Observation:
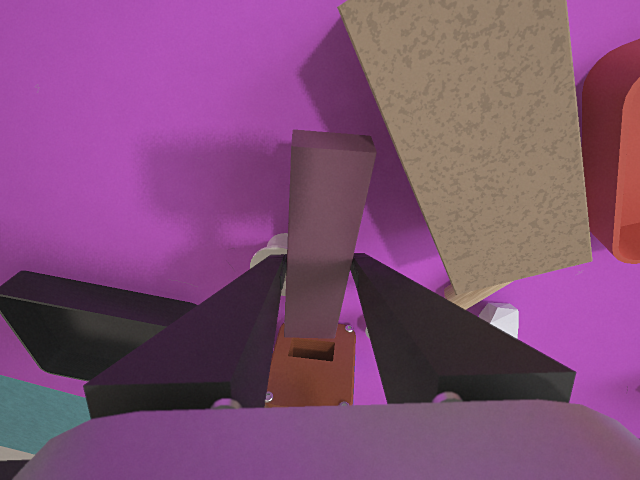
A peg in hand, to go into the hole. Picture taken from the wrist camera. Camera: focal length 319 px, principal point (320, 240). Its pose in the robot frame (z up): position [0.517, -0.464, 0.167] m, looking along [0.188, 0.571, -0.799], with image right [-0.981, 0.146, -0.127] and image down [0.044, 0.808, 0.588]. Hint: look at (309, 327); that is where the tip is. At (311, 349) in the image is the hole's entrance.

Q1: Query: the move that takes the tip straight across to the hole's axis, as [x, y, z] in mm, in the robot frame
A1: [-0.2, 0.0, -7.6]
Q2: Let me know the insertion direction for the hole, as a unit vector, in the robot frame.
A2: [0.16, 0.99, 0.00]
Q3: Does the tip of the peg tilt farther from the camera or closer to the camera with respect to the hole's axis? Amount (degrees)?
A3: Farther, 5 deg
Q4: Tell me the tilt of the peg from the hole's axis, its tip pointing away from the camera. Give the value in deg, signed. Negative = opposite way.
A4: 5
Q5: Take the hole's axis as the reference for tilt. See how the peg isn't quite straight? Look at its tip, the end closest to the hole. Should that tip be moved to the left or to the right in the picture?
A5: Right
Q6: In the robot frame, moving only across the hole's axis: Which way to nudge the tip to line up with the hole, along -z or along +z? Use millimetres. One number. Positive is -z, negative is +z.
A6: 7.6
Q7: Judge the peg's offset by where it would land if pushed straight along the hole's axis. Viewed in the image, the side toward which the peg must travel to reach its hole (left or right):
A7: Right
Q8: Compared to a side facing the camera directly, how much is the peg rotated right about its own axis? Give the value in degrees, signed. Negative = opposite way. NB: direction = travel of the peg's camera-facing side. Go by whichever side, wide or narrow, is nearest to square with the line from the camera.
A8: 7
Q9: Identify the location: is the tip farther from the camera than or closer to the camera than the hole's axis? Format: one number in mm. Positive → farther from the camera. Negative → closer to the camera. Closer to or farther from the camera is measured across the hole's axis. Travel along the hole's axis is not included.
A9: -7.5
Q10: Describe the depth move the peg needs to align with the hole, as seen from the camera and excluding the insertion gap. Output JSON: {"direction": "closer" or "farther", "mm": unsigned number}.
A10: {"direction": "farther", "mm": 7.5}
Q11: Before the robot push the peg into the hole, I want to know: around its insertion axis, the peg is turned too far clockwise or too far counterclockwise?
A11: Too far counterclockwise
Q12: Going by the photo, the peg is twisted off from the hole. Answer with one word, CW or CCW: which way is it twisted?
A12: CCW
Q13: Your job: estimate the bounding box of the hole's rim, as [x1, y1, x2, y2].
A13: [287, 337, 335, 361]
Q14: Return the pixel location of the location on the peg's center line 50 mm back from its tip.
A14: (316, 274)
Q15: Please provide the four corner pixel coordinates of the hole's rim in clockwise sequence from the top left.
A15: (292, 337), (335, 342), (333, 361), (287, 356)
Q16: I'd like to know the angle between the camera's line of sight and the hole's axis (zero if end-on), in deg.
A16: 35 deg
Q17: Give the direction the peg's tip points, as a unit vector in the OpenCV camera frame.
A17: [-0.09, 0.75, 0.65]
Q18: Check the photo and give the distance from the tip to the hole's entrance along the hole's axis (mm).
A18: 34.3 mm
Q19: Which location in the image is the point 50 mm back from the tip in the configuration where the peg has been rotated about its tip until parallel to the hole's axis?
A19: (308, 268)
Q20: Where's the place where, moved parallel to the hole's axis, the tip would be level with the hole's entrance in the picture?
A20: (310, 358)
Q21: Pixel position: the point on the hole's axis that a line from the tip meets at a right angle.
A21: (311, 317)
